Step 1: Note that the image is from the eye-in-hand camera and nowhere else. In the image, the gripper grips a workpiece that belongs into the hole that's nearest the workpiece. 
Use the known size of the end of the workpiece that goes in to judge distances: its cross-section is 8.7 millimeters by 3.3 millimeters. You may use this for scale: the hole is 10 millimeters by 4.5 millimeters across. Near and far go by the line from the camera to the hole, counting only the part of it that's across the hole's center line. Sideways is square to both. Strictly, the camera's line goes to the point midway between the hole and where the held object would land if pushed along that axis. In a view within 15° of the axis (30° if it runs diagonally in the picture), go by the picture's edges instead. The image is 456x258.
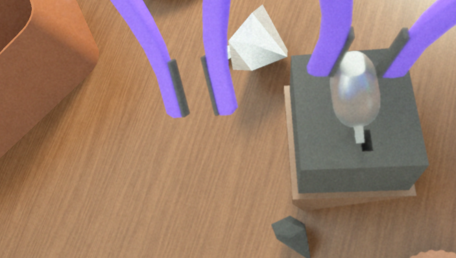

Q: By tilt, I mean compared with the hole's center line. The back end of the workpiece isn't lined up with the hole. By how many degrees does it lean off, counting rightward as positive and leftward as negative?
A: -9°

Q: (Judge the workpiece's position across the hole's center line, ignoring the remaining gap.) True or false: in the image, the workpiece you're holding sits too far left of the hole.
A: True

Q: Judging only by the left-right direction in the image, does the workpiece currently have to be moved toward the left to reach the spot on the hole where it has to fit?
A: No

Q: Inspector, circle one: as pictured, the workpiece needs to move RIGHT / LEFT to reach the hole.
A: Right
